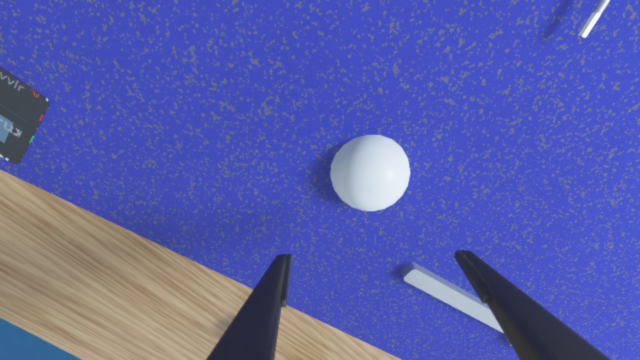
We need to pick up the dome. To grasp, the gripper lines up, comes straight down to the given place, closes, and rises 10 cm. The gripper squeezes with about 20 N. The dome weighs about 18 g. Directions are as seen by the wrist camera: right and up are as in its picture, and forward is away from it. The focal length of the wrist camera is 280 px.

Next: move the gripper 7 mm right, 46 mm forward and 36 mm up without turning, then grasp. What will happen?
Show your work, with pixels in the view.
Open fingertips: [311, 177] and [429, 174]
Their height above the table: 5 mm
Way in: clear.
The fingers overlap it by 19 mm from their tips.
Width at the pads: 46 mm
Once gripped, the pads press on it about 15° from head-on.
Weight: about 18 g
Center of mass: [371, 178], 1 mm horizontally from the middle of where it's gripped
The pads can hold that.
Answer: It's held firmly, and lifts cleanly.

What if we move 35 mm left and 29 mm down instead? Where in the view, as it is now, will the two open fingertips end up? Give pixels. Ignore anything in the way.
[213, 321] and [375, 318]

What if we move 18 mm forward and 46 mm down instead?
[295, 336] and [437, 334]

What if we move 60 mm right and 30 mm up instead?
[426, 188] and [589, 184]

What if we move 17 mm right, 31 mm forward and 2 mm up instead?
[328, 238] and [458, 235]

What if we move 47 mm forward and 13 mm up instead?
[299, 213] and [417, 210]

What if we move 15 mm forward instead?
[295, 248] and [440, 245]
